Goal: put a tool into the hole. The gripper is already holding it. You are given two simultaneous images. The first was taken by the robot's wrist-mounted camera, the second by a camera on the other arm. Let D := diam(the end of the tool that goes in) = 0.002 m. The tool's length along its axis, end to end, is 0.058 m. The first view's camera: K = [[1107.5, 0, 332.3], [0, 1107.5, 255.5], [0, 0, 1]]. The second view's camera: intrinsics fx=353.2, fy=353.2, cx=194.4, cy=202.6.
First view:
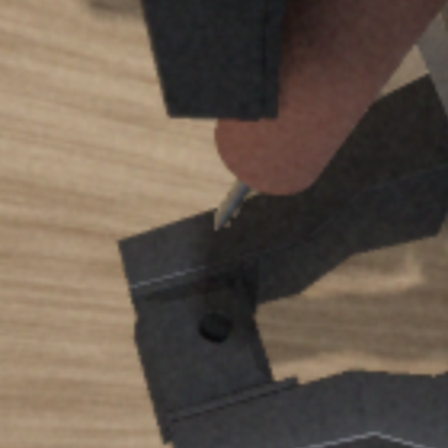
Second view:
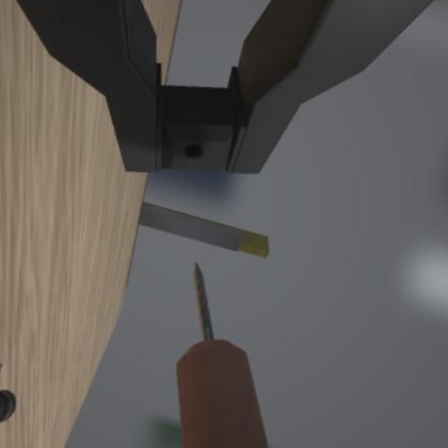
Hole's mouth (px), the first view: (215, 326)
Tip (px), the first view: (215, 230)
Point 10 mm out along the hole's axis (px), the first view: (224, 294)
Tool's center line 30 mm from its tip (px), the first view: (312, 76)
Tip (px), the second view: (195, 262)
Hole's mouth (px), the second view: (193, 152)
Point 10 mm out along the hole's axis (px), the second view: (196, 186)
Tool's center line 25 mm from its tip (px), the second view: (219, 409)
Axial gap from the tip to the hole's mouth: 26.2 mm
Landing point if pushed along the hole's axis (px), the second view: (188, 160)
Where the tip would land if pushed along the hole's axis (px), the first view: (194, 324)

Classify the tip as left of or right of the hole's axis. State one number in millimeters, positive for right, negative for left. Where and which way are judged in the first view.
-2.8

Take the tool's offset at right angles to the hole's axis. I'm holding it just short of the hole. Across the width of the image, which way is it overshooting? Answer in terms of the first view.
To the left.

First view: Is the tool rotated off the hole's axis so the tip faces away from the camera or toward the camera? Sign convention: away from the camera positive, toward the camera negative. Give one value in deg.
-2.0

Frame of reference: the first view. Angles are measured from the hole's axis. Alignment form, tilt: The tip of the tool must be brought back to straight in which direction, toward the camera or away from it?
The tip must be brought back 2.0° away from the camera.

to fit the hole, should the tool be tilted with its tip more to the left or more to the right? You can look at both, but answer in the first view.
right

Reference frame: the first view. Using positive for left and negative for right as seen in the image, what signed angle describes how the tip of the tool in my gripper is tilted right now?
10.1°

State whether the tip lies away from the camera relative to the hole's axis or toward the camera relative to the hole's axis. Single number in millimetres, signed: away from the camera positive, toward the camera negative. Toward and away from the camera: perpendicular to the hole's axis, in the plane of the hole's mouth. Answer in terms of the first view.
-0.5
